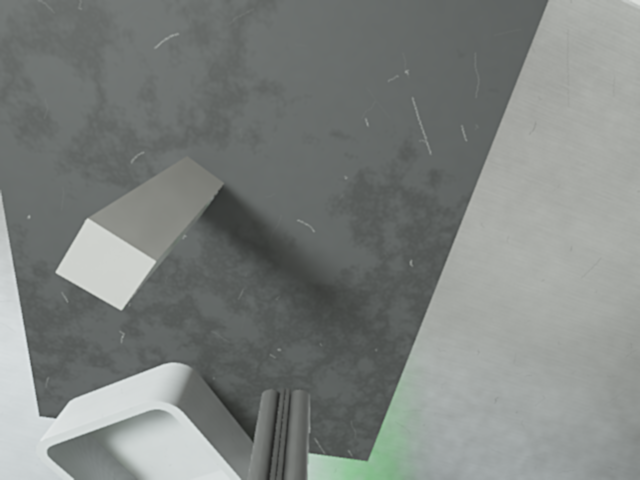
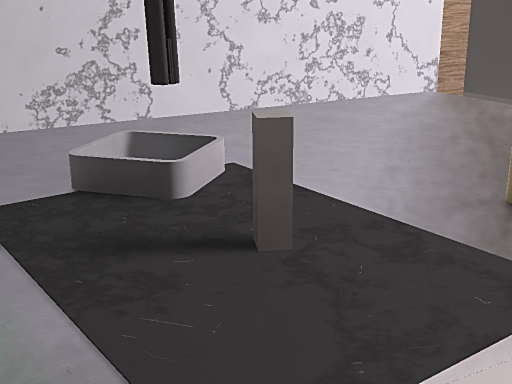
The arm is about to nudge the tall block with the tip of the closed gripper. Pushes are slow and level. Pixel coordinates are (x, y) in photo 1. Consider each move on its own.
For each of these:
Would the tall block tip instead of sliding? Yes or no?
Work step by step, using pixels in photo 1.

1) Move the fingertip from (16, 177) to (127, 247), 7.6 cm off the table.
Center of mass: (161, 216)
The push is 7.6 cm up, and the edge of the base is 1.2 cm past the center of mass.
Tipping takes table friction over about 0.2, and most tables have more.
Answer: Yes

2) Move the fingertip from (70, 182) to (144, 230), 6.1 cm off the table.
Center of mass: (161, 216)
The push is 6.1 cm up, and the edge of the base is 1.2 cm past the center of mass.
Tipping takes table friction over about 0.2, and most tables have more.
Answer: Yes
